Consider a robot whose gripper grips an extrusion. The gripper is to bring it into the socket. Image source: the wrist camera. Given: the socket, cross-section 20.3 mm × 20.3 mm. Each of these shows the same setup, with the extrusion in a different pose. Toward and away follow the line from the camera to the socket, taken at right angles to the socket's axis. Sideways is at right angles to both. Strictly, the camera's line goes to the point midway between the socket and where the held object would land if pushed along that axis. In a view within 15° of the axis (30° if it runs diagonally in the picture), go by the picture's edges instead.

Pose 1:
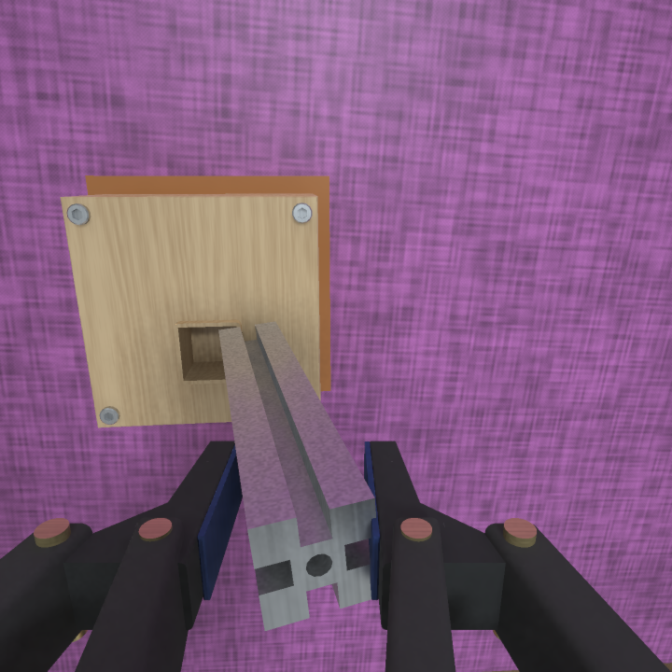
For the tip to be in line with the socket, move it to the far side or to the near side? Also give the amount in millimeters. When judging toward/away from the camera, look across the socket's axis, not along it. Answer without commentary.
6 mm to the far side

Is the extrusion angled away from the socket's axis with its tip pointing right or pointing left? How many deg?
9° left

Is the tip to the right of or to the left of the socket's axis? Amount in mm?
14 mm right

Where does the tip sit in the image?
[251, 352]

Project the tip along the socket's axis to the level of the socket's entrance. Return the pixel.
[251, 350]

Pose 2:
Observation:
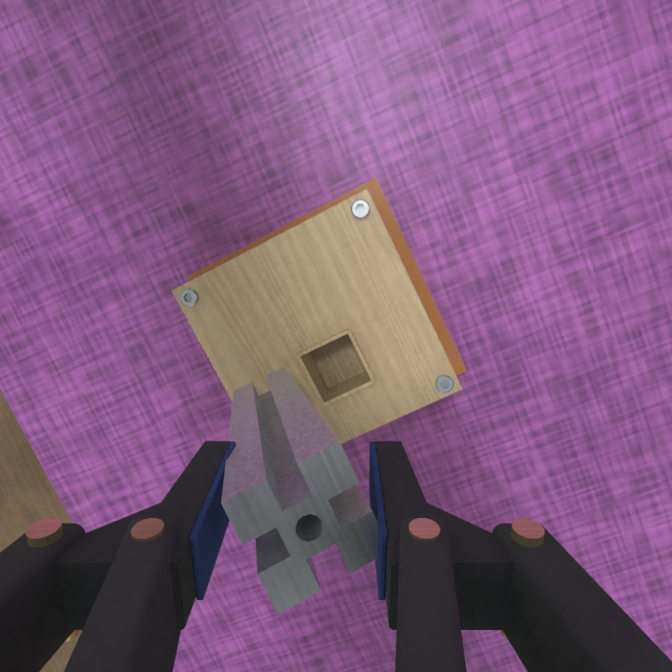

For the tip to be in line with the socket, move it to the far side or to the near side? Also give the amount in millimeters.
20 mm to the near side

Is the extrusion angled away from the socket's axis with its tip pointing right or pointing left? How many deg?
10° left

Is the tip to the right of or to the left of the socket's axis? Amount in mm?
16 mm left

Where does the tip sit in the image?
[270, 403]

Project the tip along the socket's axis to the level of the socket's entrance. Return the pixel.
[276, 394]

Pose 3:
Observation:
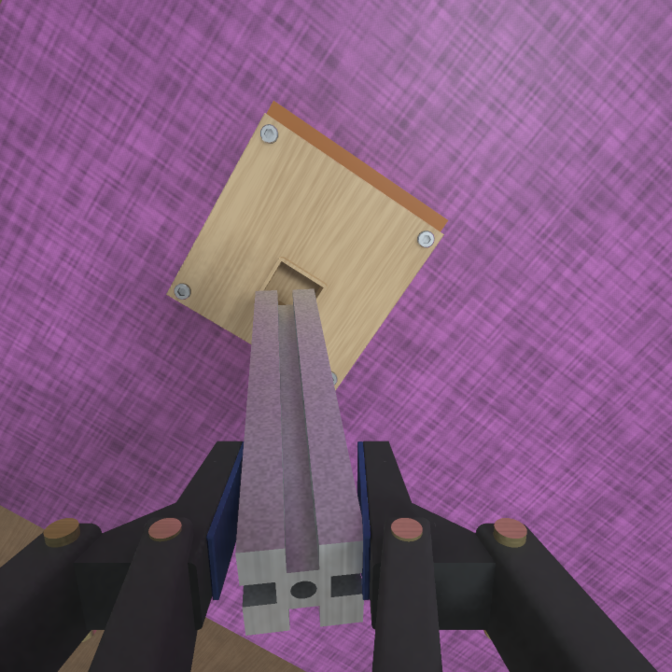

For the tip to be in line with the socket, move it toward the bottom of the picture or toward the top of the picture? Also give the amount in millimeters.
0 mm

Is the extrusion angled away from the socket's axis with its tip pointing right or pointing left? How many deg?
8° left

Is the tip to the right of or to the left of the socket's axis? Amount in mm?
2 mm right

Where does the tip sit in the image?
[286, 316]

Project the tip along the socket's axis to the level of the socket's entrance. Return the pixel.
[295, 295]
